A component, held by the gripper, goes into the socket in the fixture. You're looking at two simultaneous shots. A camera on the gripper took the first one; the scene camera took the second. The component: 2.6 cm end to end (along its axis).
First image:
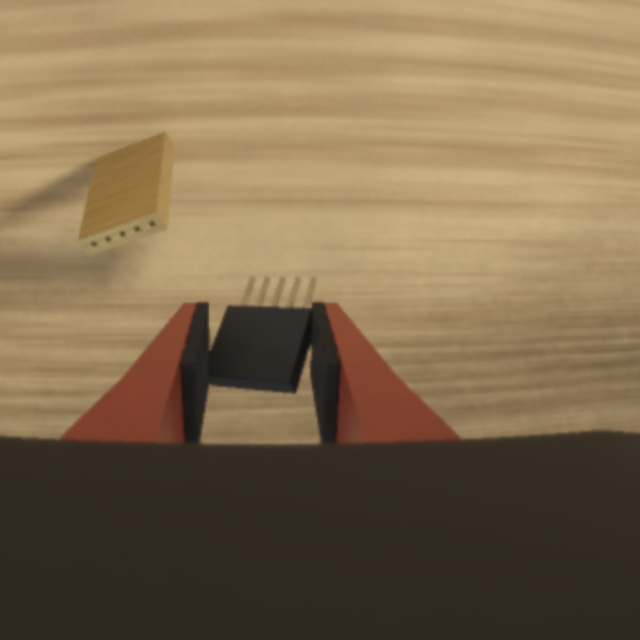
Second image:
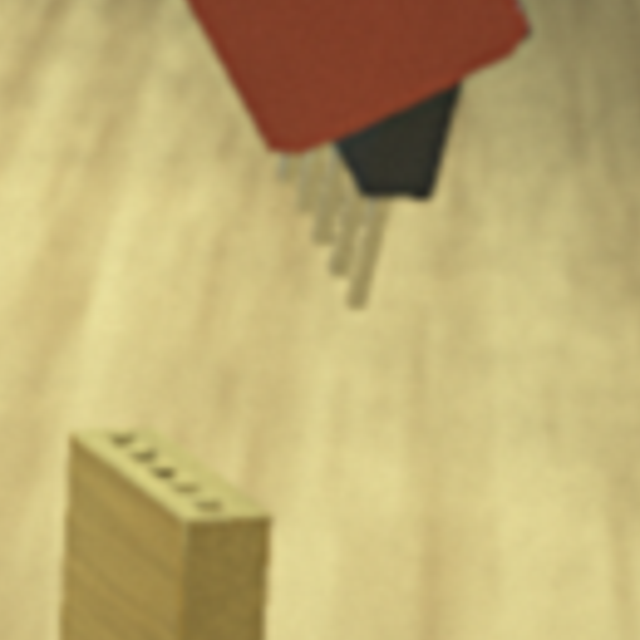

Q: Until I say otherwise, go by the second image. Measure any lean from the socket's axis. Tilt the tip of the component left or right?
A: Right
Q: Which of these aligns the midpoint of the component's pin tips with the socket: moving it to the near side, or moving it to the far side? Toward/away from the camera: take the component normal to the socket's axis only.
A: Near side
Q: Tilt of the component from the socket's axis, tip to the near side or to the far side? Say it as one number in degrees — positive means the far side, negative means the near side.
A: 19
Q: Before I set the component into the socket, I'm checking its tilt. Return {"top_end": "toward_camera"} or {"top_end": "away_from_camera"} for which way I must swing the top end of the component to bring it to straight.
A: {"top_end": "away_from_camera"}
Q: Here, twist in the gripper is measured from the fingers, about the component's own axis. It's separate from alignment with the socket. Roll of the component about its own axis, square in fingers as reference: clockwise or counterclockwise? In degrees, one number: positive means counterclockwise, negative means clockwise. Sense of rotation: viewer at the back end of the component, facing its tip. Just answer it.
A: 20
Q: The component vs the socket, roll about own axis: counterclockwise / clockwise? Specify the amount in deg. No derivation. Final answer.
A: Clockwise, 1 degree
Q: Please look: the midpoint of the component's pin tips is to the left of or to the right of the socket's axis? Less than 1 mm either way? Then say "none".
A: Right
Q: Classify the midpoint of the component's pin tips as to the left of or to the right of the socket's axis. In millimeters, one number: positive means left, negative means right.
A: -8.0
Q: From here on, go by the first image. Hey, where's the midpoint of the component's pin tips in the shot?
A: [283, 278]
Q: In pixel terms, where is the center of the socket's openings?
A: [121, 234]
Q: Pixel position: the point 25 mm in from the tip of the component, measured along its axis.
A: [248, 381]
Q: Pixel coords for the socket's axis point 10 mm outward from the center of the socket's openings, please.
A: [116, 268]
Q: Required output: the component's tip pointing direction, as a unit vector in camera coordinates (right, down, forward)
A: [0.28, -0.79, 0.55]
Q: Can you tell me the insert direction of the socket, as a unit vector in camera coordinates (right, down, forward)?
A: [-0.05, -0.73, 0.69]
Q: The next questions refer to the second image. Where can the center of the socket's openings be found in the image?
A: [168, 472]
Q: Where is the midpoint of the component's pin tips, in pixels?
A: [320, 241]
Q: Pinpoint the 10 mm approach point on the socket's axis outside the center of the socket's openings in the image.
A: [178, 293]
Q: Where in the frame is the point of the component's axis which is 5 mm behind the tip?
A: [337, 171]
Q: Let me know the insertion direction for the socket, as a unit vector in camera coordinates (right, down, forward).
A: [-0.06, 0.98, 0.19]
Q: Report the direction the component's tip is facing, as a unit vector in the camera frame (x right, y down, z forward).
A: [-0.20, 0.85, 0.50]
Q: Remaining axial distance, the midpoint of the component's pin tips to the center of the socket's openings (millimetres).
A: 6.2 mm
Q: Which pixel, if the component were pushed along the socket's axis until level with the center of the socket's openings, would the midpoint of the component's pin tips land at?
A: [314, 341]
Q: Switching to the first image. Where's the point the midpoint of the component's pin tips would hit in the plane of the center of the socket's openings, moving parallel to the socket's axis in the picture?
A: [281, 257]
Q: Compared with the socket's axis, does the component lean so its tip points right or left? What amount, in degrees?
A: Right, 18 degrees
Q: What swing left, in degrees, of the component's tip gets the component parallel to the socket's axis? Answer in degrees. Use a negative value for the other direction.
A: 18
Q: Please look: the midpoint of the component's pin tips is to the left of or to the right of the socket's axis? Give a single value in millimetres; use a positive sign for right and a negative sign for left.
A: 34.0
